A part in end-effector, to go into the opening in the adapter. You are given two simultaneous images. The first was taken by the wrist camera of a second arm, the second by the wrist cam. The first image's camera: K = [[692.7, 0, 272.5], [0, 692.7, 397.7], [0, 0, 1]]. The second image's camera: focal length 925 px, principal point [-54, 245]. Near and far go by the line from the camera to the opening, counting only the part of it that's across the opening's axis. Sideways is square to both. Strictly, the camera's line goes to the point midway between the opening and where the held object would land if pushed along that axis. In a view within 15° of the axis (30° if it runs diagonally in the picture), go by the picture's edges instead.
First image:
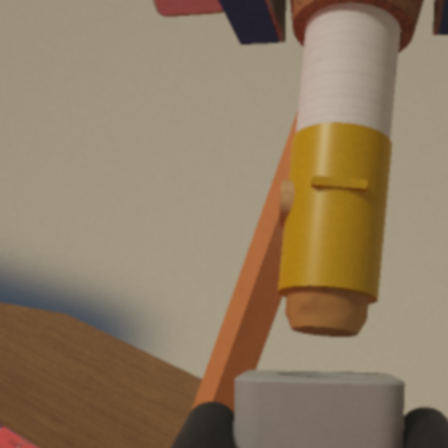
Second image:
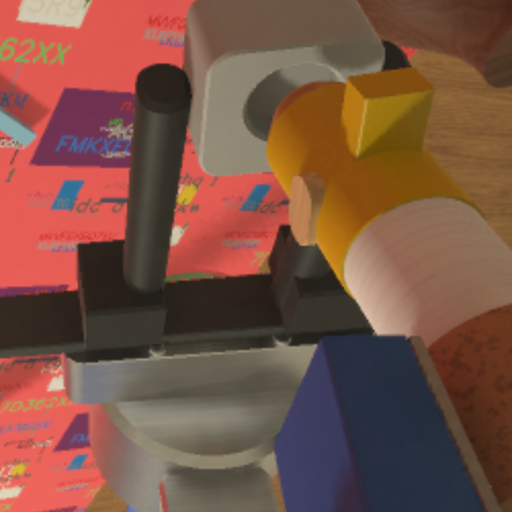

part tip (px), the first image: [324, 331]
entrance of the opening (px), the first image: [323, 374]
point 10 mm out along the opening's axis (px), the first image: [324, 324]
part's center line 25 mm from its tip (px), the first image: [335, 210]
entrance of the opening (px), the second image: [294, 104]
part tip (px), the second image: [311, 115]
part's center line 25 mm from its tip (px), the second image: [372, 198]
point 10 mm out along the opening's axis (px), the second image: [310, 139]
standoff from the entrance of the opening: 8.5 mm
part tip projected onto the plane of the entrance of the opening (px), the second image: [298, 86]
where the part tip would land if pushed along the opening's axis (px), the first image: [323, 373]

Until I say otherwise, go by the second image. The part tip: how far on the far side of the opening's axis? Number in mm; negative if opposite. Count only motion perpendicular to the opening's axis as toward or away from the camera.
-3.6

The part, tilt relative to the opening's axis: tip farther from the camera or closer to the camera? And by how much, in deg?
5.3° farther

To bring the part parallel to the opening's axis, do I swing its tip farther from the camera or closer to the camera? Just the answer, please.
closer

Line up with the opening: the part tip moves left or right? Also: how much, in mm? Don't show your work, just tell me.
1.8 mm left

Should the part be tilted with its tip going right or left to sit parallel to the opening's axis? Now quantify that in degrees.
6.8° right

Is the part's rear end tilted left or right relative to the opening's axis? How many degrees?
6.8° right
